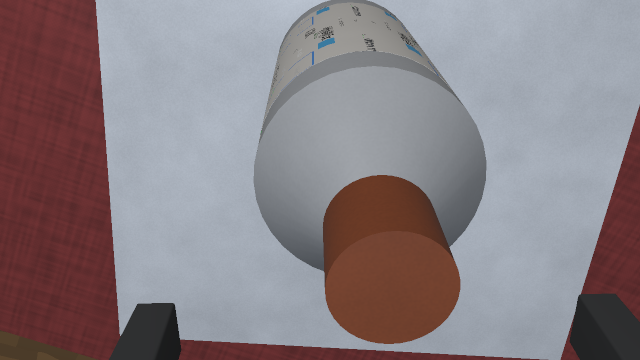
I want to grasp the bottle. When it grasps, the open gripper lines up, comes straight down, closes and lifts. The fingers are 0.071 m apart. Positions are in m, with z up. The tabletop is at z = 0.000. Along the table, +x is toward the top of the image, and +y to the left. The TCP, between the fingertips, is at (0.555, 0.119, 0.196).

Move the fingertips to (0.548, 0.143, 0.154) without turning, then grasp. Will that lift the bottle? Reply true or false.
false

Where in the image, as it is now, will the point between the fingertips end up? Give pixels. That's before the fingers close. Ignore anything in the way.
(263, 242)
